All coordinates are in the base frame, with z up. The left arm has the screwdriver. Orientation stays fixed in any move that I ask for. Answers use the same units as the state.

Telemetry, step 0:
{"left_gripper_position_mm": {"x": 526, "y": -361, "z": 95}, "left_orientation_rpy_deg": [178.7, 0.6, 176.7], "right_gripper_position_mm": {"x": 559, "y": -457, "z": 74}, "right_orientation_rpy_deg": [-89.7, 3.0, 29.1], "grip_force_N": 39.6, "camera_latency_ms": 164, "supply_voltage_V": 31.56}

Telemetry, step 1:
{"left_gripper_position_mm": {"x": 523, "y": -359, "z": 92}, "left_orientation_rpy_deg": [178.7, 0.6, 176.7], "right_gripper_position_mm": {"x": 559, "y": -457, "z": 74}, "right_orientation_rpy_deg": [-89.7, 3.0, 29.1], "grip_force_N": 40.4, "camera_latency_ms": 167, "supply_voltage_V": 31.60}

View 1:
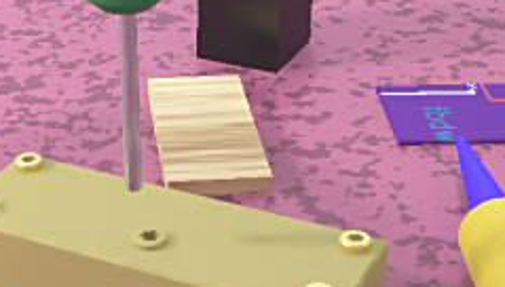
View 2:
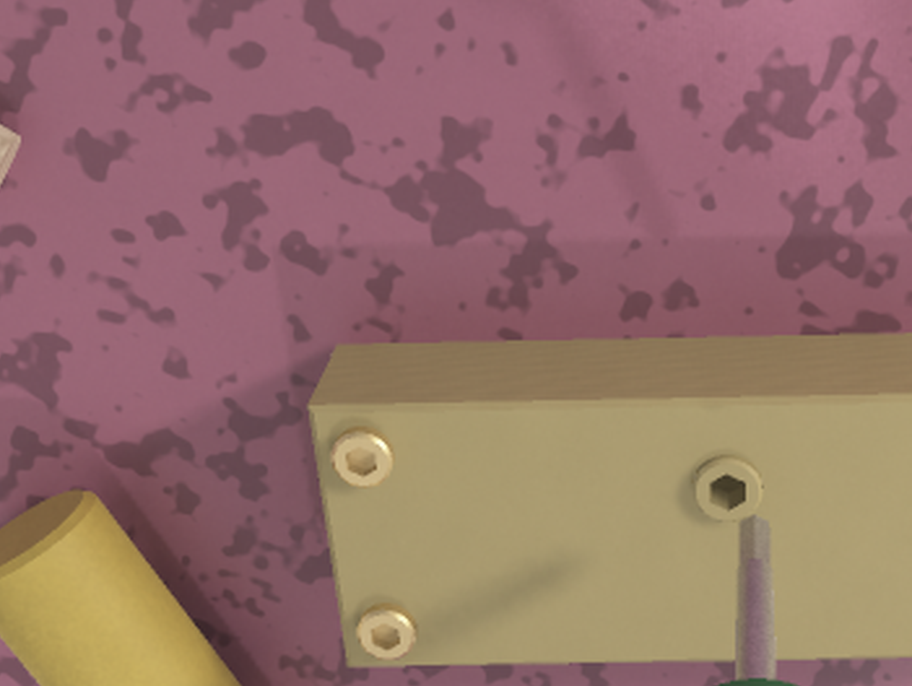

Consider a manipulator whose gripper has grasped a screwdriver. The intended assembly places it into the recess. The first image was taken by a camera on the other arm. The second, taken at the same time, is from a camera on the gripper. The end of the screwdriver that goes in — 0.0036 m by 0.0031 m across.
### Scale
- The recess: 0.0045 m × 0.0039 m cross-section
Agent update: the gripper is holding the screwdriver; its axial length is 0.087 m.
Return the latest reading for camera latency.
167 ms
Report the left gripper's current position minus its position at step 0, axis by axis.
{"x": -3, "y": 2, "z": -3}
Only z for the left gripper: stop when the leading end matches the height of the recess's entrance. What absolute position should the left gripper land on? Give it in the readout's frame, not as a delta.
{"x": 523, "y": -359, "z": 80}
